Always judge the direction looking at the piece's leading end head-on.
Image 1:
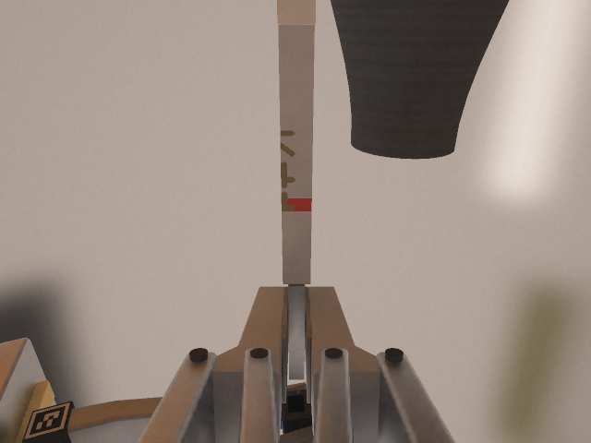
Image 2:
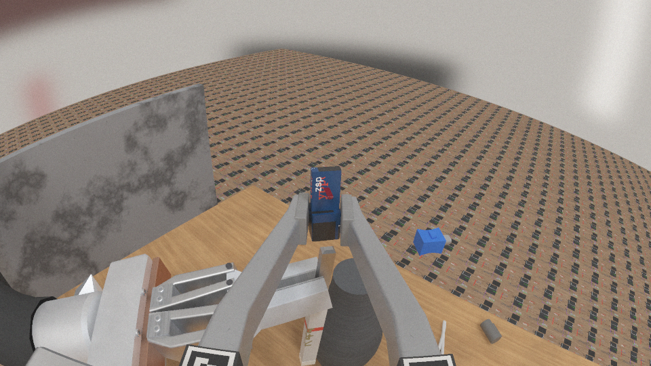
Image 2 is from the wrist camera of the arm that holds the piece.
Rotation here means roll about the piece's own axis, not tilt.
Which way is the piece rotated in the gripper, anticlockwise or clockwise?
clockwise
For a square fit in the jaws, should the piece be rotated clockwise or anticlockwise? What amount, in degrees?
anticlockwise, 13 degrees
